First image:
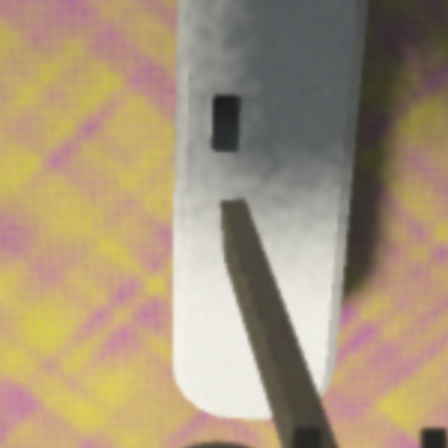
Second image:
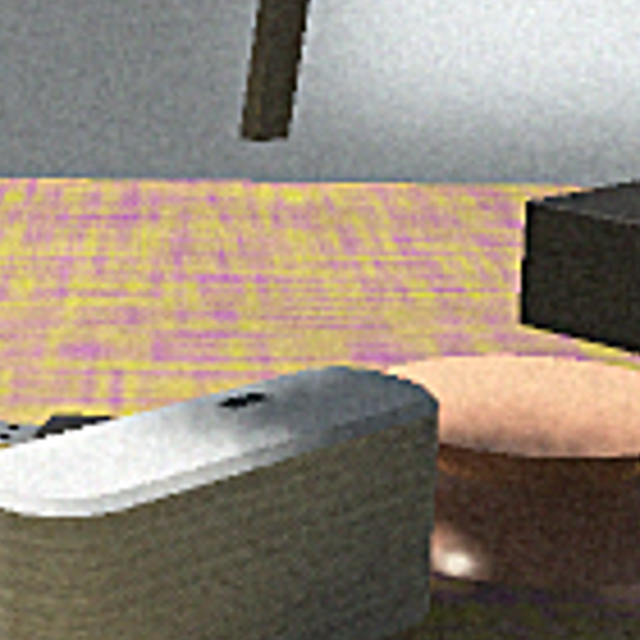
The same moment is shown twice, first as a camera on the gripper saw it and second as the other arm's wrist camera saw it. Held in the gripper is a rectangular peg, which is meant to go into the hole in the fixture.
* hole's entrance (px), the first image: [226, 123]
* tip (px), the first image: [234, 230]
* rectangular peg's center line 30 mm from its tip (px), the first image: [279, 361]
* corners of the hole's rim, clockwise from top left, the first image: [212, 94], [241, 94], [239, 152], [210, 151]
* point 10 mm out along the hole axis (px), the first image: [226, 151]
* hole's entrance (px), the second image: [245, 400]
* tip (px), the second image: [264, 137]
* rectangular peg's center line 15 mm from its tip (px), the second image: [280, 26]
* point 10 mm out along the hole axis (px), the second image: [247, 330]
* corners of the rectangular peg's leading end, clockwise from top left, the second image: [238, 137], [272, 133], [289, 138], [254, 142]
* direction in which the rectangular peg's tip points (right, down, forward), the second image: [-0.14, 0.93, 0.34]
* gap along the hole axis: 36.6 mm
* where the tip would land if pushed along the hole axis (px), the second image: [256, 399]
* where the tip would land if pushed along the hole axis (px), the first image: [232, 113]
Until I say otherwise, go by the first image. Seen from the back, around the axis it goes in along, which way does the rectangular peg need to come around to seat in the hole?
Clockwise
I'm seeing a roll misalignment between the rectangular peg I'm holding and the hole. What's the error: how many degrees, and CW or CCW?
5° CCW
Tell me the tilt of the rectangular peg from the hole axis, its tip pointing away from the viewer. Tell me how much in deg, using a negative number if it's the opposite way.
2
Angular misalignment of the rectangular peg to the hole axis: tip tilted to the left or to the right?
left
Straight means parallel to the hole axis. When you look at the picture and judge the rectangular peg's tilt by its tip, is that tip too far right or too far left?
The tip is too far left.
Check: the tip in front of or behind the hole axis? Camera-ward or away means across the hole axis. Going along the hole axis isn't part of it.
in front
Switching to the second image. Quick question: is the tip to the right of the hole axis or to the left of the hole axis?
right
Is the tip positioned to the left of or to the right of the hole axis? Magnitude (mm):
right, 1.6 mm
